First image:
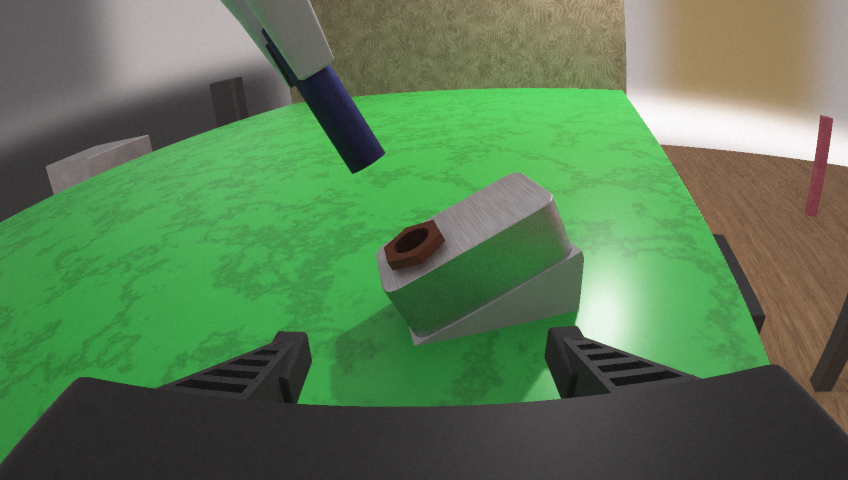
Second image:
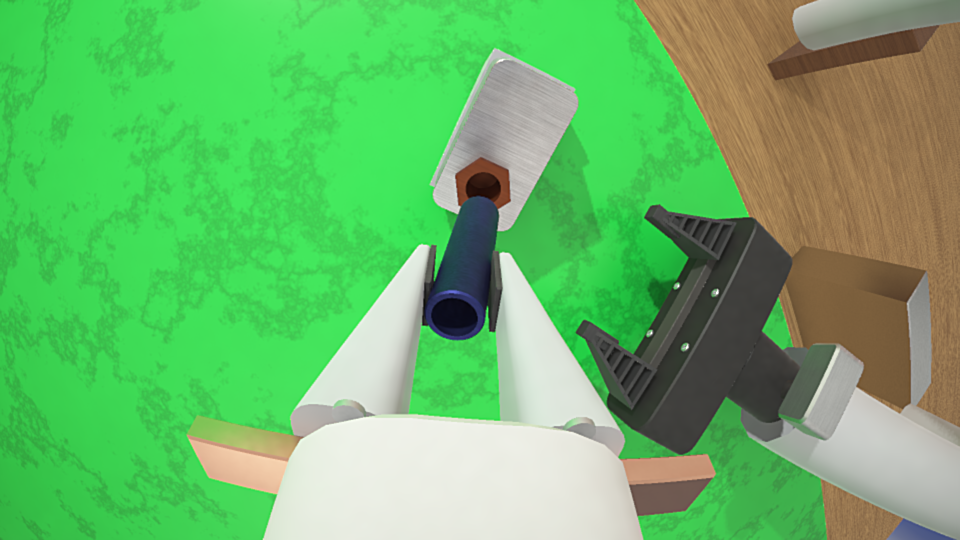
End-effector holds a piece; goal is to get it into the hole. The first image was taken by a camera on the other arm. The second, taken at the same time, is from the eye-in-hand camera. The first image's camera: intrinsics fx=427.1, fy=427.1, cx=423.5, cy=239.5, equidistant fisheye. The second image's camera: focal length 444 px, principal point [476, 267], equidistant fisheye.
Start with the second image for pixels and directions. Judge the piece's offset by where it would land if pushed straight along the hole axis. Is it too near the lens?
Yes

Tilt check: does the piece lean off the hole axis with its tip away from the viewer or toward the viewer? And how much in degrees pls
Away, 0.7°

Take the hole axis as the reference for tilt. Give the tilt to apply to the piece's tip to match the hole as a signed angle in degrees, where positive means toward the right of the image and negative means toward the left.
-5.6°

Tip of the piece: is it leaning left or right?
Right.

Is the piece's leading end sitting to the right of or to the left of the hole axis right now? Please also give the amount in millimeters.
Left, 2.3 mm

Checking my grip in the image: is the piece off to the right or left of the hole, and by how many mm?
Left, 2.3 mm

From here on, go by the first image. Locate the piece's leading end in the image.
[368, 162]

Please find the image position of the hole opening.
[411, 240]

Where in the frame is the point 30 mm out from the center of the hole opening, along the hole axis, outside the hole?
[377, 184]

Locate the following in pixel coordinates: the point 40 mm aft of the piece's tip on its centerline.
[317, 82]

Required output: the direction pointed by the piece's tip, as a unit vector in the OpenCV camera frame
[0.50, 0.79, 0.35]

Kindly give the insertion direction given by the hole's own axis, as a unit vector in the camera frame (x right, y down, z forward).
[0.46, 0.77, 0.44]

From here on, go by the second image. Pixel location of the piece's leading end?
[478, 215]

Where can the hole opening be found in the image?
[483, 189]

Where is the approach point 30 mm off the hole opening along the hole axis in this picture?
[484, 212]

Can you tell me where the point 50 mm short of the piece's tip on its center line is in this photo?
[463, 277]

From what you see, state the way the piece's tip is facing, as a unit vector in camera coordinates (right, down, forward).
[0.10, -0.49, 0.87]

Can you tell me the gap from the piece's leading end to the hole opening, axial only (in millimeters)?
39.5 mm

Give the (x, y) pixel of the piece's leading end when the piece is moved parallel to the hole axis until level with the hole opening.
[478, 184]

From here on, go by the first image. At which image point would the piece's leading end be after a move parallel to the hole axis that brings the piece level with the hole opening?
[412, 236]

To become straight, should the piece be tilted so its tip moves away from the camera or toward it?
It should be tilted so its tip moves away from the camera.

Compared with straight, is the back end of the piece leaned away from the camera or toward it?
Away from the camera
